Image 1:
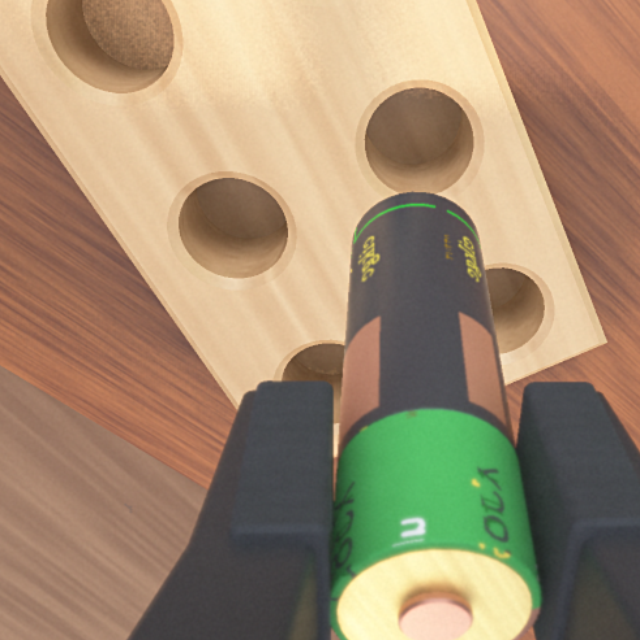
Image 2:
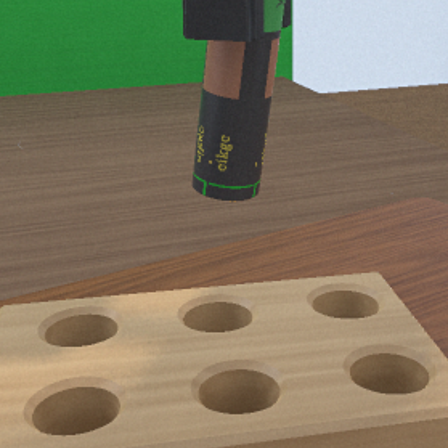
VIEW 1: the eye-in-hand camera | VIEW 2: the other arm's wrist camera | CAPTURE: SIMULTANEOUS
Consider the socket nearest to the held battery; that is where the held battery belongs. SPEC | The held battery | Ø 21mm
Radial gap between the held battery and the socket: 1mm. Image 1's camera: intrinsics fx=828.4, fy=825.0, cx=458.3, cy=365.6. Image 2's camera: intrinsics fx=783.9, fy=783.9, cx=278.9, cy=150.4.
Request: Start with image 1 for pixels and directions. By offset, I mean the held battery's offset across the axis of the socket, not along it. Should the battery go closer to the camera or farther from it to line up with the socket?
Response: Closer

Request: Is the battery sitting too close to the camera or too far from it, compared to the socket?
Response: Too far

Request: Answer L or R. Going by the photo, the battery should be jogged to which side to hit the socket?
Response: R

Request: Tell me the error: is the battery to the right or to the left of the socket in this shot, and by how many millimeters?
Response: To the left, 4.8 millimeters

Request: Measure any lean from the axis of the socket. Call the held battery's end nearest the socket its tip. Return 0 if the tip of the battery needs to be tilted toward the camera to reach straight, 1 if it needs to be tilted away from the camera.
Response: 1

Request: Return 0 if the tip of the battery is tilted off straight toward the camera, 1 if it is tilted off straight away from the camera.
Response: 0

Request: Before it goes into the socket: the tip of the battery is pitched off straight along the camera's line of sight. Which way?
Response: Toward the lens

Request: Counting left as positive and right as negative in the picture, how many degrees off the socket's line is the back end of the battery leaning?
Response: 4.0°

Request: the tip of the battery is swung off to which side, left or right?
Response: right
